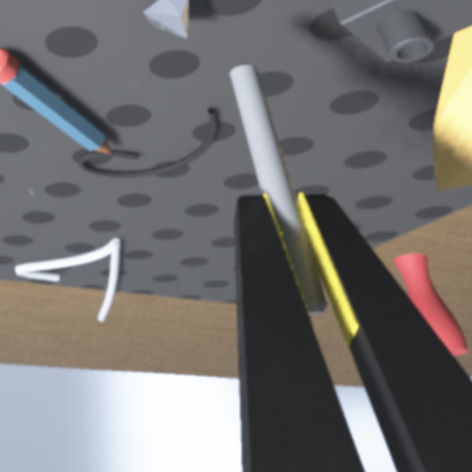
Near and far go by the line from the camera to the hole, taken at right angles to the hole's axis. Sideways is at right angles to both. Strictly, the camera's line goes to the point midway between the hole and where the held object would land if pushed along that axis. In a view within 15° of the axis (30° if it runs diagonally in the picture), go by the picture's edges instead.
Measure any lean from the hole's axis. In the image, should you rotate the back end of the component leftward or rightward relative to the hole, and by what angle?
Leftward, 2°

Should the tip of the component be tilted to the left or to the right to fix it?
The tip should be tilted to the right.

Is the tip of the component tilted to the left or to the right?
The tip is tilted to the left.

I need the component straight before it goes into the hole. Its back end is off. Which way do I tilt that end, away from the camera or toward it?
Toward the camera.

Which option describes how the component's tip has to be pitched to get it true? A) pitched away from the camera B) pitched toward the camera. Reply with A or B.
A

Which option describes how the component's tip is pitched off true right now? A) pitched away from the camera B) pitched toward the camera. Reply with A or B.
B

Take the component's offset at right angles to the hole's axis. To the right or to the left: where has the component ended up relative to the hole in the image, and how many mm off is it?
To the left, 41 mm
